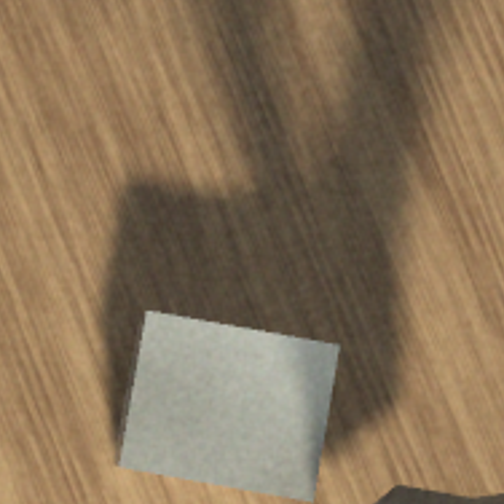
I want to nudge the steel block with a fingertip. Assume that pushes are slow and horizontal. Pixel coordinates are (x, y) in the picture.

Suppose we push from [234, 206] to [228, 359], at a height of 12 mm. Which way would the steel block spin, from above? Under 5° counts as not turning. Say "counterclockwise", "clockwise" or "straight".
straight
